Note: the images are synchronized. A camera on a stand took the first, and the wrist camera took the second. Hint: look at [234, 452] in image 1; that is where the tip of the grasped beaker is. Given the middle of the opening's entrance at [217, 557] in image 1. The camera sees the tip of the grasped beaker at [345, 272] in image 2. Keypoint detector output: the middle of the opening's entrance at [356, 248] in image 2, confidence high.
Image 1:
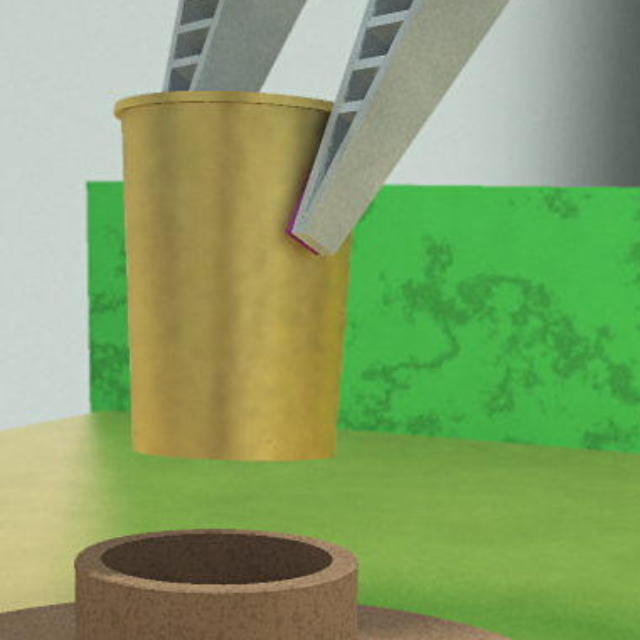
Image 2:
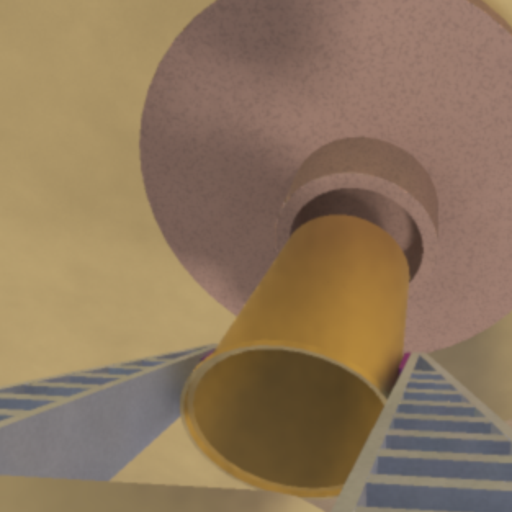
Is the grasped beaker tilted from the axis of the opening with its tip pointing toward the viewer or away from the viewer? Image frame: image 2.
Away

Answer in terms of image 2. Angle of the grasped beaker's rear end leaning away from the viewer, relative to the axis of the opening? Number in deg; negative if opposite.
-2

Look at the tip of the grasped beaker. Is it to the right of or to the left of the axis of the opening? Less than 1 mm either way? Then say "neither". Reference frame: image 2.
Left

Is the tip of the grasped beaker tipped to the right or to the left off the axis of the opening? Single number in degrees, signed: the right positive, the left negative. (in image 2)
4

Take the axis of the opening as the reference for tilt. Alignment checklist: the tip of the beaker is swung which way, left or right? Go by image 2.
right

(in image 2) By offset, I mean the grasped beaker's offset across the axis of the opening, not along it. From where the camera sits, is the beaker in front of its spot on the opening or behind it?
in front

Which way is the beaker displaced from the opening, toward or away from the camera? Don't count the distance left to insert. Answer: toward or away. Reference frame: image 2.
toward

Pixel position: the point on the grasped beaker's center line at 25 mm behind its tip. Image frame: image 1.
[236, 340]

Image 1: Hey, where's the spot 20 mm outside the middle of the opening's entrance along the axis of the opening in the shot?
[217, 469]

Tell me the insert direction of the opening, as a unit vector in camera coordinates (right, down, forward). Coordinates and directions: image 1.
[-0.02, 0.97, 0.23]

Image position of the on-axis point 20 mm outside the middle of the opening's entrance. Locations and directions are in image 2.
[350, 278]

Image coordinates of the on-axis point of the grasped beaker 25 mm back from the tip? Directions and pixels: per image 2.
[331, 314]

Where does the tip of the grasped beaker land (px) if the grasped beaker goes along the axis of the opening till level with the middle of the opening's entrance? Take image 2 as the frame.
[353, 237]

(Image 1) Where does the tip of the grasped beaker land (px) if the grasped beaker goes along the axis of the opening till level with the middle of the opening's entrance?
[233, 553]

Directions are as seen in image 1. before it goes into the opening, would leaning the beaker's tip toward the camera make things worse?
yes

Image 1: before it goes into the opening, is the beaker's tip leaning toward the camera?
yes
